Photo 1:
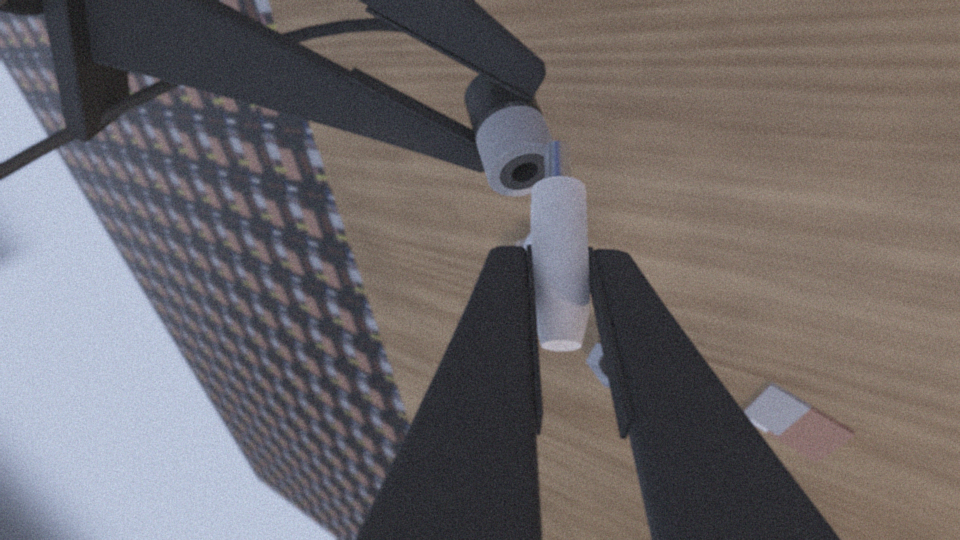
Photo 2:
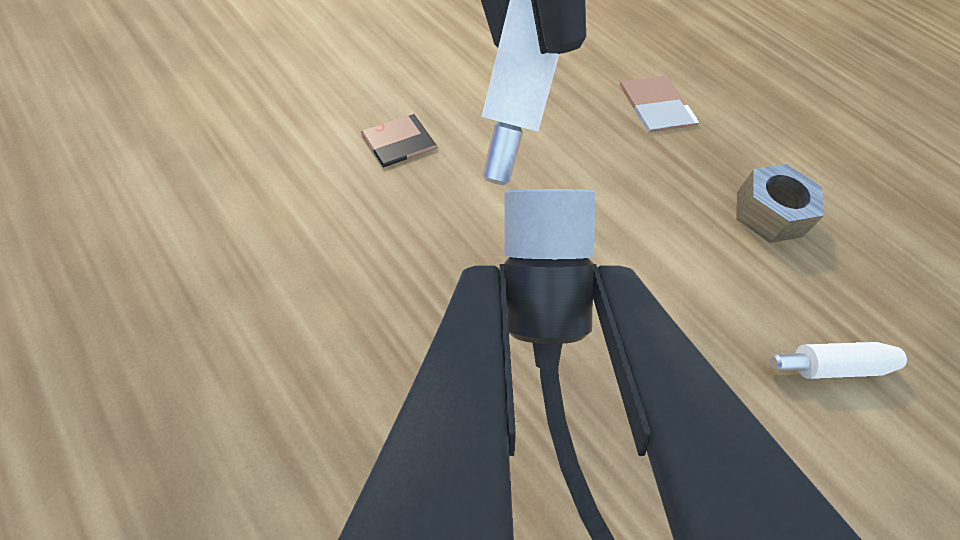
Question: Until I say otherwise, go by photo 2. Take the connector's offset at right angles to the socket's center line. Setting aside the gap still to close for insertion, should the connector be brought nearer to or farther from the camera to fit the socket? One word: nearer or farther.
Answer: nearer
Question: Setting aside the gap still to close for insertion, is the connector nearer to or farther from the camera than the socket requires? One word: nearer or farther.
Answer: farther
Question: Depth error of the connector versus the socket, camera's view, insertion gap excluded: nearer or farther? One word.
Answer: farther
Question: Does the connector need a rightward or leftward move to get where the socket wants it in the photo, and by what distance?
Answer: Rightward, 10.2 mm
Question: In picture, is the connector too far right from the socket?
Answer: No
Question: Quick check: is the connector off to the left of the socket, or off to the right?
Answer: It's off to the left.
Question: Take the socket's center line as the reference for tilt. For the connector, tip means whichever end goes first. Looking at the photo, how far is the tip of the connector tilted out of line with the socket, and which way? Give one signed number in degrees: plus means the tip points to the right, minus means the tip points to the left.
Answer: -15°
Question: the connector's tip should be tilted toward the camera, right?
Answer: yes
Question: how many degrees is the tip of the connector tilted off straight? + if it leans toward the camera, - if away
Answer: -9°
